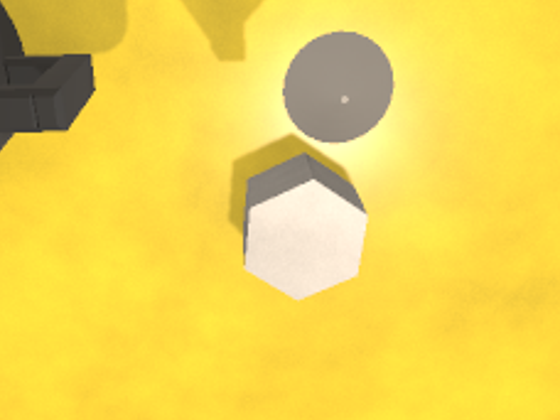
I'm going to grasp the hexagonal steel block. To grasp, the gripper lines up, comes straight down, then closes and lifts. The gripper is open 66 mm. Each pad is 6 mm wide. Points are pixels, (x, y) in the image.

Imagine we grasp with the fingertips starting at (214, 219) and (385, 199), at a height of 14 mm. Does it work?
Yes.
